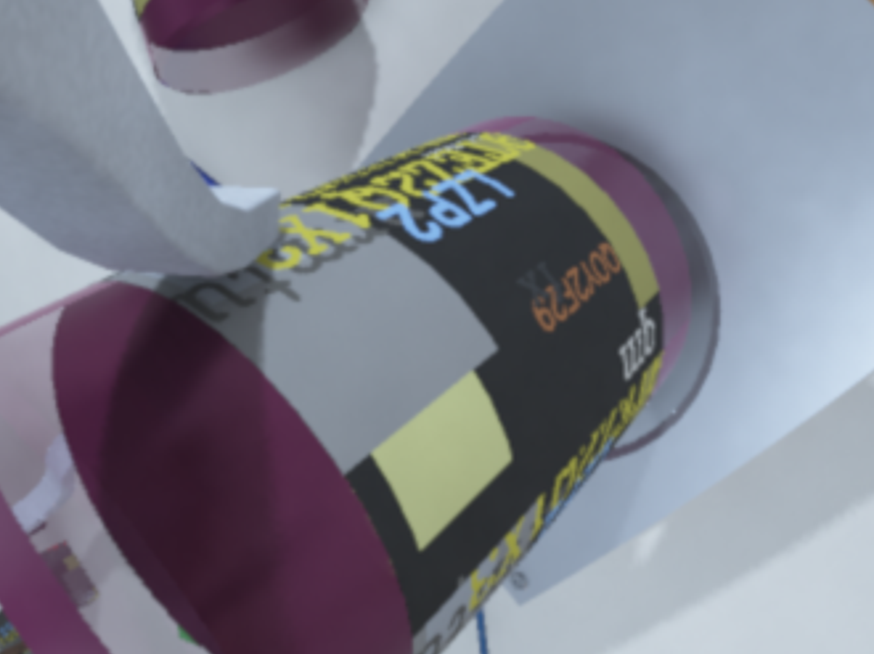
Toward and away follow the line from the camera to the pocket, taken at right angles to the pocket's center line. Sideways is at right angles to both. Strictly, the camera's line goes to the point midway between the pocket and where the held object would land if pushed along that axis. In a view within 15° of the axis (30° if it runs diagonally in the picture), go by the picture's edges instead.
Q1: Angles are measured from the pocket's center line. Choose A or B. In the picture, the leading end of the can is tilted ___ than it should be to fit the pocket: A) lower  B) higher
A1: B

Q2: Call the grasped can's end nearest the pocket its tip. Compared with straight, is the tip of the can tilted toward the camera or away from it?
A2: The tip is tilted 10° toward the camera.

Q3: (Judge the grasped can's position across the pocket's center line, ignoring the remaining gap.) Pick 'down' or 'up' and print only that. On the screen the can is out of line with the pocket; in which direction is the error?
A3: up

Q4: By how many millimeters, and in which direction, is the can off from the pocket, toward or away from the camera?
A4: 4.0 mm toward the camera
